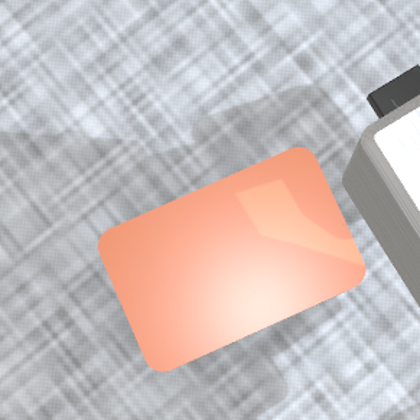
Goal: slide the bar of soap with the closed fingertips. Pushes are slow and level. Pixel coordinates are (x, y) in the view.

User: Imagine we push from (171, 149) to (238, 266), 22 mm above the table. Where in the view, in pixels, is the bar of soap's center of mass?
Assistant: (233, 260)

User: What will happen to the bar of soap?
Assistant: It slides along with almost no turn.
